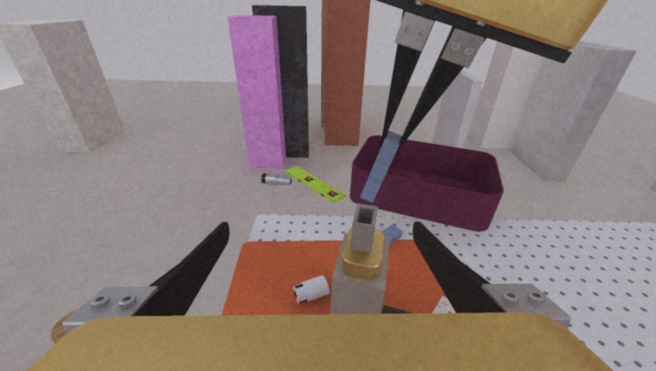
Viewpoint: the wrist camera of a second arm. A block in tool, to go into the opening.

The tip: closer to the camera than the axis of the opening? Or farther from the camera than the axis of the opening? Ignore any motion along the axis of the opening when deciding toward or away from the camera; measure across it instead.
farther
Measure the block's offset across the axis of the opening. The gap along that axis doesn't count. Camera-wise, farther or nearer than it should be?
Farther
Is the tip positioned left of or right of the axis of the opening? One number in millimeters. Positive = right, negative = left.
0.4
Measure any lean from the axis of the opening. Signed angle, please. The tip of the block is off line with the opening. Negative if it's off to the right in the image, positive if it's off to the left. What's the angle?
14°
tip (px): [368, 193]
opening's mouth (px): [365, 214]
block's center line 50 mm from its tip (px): [390, 143]
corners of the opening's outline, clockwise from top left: [360, 206], [373, 208], [371, 223], [357, 221]
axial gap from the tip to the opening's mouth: 18.2 mm
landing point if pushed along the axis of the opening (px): [366, 210]
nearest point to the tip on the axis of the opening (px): [367, 197]
